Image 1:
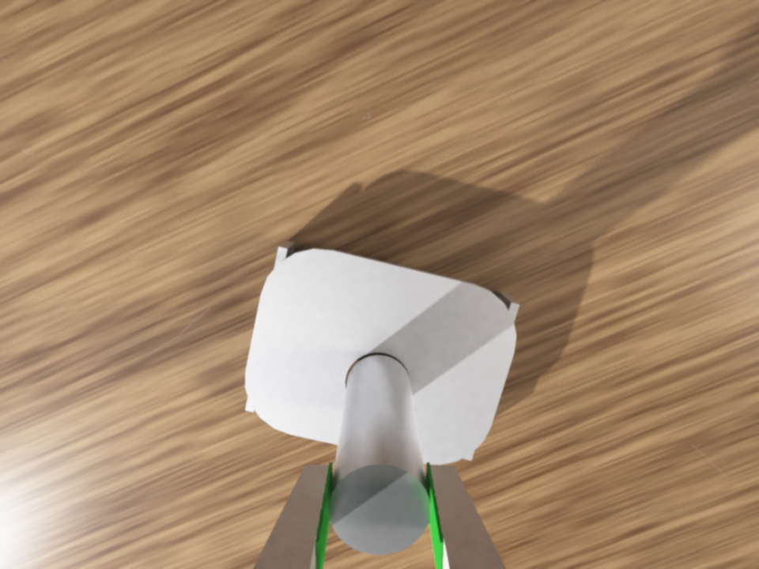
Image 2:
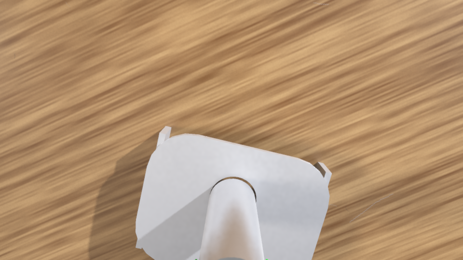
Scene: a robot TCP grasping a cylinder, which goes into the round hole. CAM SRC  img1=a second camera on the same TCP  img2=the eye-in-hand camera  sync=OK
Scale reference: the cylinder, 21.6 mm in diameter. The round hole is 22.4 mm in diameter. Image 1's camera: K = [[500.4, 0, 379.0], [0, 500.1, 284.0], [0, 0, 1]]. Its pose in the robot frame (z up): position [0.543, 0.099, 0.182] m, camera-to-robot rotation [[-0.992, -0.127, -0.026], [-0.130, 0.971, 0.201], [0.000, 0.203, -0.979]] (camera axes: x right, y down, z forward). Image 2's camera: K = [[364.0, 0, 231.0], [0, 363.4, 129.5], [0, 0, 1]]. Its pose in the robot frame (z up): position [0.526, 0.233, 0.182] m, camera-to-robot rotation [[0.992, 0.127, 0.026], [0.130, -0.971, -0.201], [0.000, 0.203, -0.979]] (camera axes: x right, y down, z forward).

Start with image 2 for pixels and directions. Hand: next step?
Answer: It's lined up and straight, so slide it straight in.
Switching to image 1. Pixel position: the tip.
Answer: (378, 385)
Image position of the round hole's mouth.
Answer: (377, 383)
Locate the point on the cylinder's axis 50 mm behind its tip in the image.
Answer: (379, 466)
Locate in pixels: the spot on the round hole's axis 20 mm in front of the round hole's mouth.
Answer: (377, 409)
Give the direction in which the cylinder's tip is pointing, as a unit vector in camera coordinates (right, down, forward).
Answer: [-0.01, -0.20, 0.98]
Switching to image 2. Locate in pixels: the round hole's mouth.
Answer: (232, 199)
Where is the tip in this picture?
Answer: (232, 200)
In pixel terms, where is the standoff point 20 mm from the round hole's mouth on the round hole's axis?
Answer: (233, 217)
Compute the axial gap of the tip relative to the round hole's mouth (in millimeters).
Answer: 1.8 mm
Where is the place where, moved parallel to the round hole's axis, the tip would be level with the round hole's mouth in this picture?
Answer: (232, 199)
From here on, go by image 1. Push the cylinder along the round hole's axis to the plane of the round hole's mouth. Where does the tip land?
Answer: (378, 383)
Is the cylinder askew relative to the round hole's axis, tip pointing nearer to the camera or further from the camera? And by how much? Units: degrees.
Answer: 0°
